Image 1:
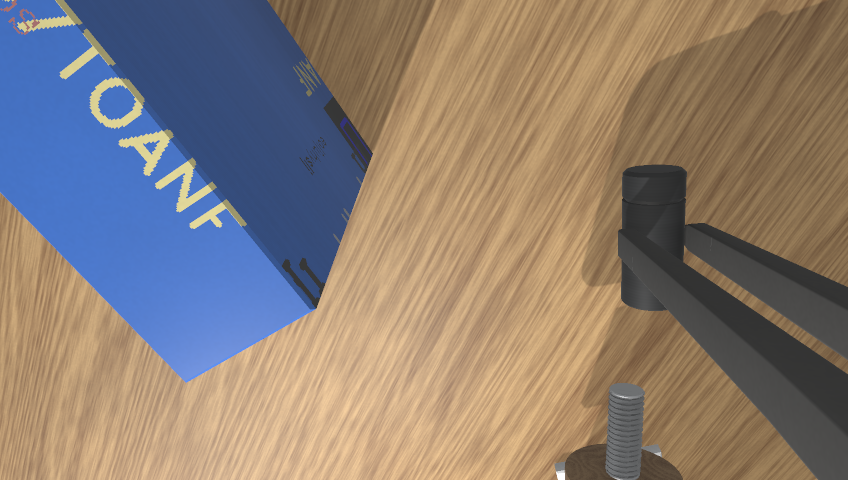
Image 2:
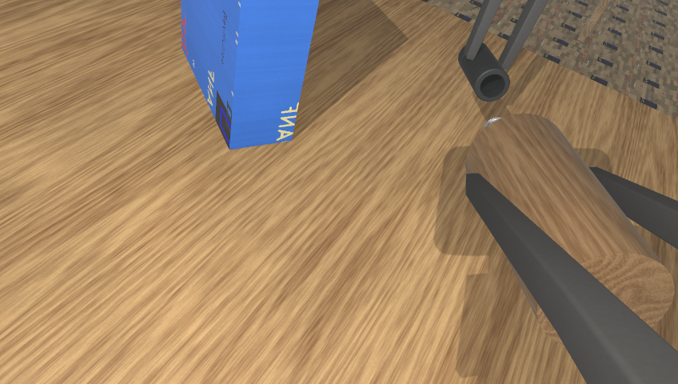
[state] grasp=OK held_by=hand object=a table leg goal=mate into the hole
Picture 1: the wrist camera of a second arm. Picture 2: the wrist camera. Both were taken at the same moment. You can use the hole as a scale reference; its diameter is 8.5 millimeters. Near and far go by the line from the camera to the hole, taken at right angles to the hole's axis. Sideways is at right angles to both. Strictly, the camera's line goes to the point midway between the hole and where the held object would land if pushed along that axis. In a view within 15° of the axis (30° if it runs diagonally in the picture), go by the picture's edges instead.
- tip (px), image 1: (626, 389)
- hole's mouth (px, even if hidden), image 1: (651, 301)
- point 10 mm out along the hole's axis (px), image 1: (649, 344)
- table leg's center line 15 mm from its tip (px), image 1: (623, 449)
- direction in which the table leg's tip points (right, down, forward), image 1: [-0.02, -0.98, -0.19]
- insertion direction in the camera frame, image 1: [-0.08, -0.96, -0.26]
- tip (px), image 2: (495, 128)
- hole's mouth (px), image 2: (492, 86)
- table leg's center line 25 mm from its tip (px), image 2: (519, 166)
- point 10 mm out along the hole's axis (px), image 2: (500, 98)
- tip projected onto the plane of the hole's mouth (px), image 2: (477, 96)
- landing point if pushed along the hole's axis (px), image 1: (628, 294)
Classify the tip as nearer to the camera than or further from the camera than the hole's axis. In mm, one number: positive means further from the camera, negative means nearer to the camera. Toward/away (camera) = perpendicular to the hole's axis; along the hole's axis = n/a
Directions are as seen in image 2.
+0.3
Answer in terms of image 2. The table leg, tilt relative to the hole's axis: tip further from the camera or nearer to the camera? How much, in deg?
6° further
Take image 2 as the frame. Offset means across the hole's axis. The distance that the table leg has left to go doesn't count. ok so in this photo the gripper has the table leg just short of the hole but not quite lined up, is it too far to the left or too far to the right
too far to the left
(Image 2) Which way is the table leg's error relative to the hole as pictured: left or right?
Left
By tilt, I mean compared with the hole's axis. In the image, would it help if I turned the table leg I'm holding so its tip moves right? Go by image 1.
No
